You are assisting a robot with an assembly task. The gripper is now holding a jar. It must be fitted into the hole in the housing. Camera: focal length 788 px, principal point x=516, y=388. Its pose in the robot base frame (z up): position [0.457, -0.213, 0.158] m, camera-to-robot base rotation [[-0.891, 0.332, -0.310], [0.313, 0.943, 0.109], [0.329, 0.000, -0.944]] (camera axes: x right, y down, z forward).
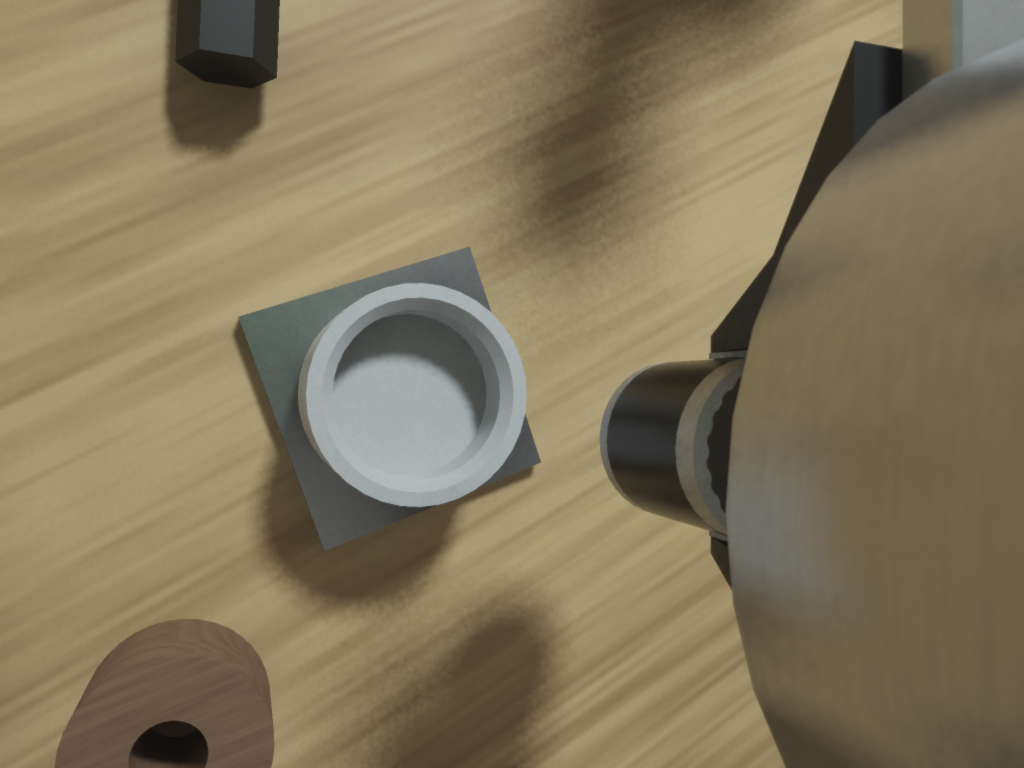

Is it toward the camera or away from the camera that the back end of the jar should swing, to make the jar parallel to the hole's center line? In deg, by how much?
0°
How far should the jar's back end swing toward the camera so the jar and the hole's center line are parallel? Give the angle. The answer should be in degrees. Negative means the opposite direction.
0
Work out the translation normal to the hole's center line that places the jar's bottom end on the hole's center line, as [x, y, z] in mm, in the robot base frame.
[30.8, -18.1, 0.0]
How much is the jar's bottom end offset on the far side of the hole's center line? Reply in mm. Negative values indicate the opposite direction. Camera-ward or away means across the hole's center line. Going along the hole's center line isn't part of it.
35.5
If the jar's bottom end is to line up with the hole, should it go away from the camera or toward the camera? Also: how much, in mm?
Toward, 35.5 mm
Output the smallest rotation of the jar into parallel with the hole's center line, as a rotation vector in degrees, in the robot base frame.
[0, 0, 0]
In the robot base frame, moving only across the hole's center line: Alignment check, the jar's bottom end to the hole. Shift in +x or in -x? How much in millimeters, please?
+x, 30.8 mm
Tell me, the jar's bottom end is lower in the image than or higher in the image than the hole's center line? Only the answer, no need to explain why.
Lower
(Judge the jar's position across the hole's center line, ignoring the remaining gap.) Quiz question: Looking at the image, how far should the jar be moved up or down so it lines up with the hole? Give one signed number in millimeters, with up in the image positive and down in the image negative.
+3.4 mm
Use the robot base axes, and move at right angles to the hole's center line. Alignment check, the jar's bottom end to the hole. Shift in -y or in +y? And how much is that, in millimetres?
-y, 18.1 mm
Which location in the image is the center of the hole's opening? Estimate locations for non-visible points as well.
x=421, y=394
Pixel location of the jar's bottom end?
x=662, y=437
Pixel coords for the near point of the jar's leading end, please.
x=605, y=432
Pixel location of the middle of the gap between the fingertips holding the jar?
x=721, y=444
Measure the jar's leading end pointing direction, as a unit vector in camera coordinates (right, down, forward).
[-0.33, 0.00, 0.94]
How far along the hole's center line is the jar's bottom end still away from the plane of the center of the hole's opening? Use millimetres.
Hard to tell when looking along the axis: about 15 to 30 mm. A look from the side would help.
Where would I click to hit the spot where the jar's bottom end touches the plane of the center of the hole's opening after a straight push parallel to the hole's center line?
x=605, y=431
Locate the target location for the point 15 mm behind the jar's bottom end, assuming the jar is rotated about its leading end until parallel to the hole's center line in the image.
x=714, y=443
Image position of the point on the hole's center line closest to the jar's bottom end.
x=452, y=396
